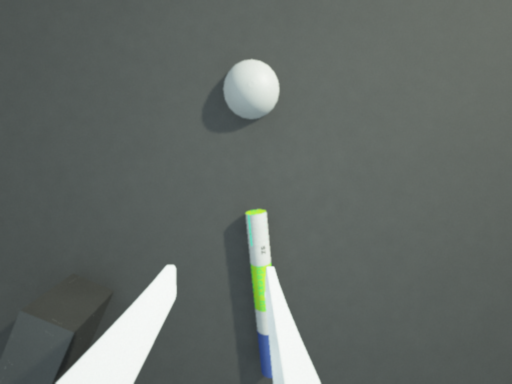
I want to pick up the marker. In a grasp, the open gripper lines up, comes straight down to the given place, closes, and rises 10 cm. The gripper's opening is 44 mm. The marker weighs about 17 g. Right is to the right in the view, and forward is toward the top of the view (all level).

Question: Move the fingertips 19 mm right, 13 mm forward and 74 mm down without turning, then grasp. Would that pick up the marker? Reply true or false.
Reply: false
